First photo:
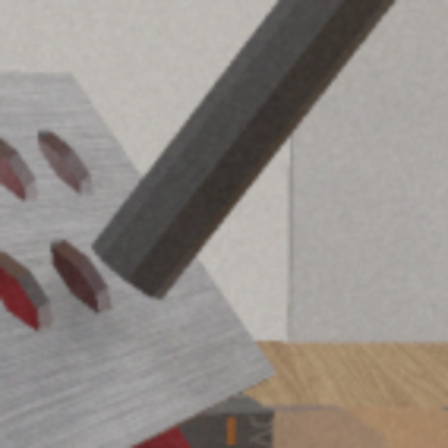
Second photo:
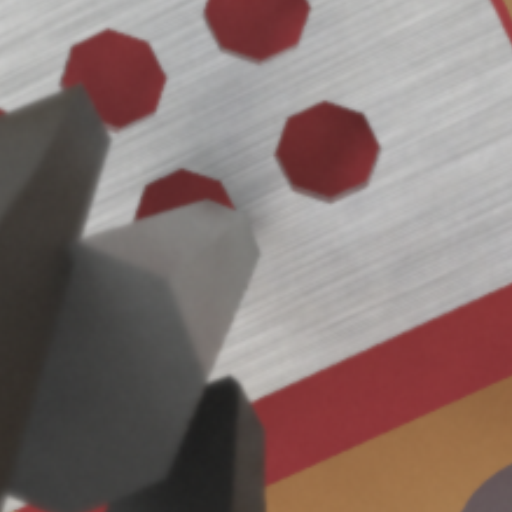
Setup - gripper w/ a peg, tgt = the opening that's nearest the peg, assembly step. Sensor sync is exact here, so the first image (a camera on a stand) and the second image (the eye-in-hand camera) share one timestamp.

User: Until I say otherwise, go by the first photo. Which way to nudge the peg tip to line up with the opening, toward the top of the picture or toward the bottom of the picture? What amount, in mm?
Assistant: Up, 3.6 mm

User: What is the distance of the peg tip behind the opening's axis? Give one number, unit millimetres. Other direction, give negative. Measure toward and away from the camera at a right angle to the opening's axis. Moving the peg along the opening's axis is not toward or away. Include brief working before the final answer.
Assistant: The first photo: leading end at (126, 272), opening at (81, 275)
The second photo: leading end at (207, 254), opening at (185, 219)
Let g be the gap along the axis, d the offset away from the first photo's camera, and s the offset downward in the first photo
s ≈ 3.6 mm
In the first photo it looks 5.3 mm out along the axis: 0.92 g + 0.4 d = 5.3
In the second photo it looks 3.1 mm out along the axis: 0.37 g - 0.74 d + 0.57 s = 3.1
Solving: g = 5.2 mm, d = 1.2 mm
Answer: 1.2

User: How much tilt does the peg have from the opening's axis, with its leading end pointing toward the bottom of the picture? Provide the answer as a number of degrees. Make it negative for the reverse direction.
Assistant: 15

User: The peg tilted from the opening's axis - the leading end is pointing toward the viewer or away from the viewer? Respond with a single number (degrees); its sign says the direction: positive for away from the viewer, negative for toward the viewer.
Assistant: -12
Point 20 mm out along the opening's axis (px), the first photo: (188, 192)
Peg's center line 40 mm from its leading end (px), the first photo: (305, 41)
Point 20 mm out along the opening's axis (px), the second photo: (165, 290)
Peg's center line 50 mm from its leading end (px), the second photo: (160, 297)
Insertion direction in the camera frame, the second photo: [0.00, -0.14, 0.99]
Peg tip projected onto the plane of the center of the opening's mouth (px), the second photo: (211, 236)
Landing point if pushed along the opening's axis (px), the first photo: (99, 293)

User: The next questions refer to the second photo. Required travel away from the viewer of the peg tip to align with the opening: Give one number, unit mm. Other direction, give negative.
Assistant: -1.3

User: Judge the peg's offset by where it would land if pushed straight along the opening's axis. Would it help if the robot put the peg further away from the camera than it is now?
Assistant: No
